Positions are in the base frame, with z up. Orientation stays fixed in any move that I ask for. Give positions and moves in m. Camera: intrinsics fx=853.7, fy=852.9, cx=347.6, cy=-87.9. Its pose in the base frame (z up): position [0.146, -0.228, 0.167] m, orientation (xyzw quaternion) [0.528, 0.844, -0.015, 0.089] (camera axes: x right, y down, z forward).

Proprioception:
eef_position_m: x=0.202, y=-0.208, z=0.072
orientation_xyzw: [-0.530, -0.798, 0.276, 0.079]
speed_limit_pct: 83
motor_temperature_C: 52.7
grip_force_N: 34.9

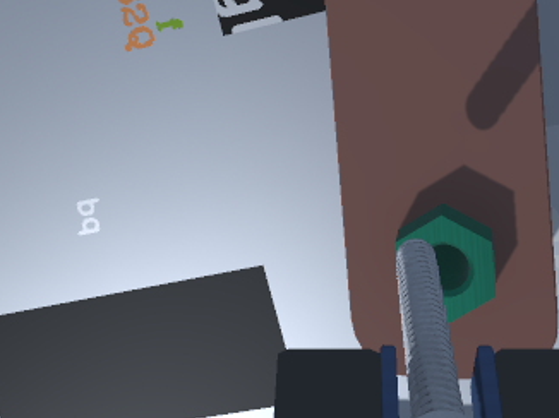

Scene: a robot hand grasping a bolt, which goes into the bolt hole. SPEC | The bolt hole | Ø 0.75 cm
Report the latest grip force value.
34.9 N
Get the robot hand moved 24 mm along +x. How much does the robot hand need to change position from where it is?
x=0.024, y=0.000, z=0.000
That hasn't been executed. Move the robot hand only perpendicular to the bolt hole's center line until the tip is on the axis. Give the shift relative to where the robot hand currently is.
x=0.003, y=0.006, z=0.000
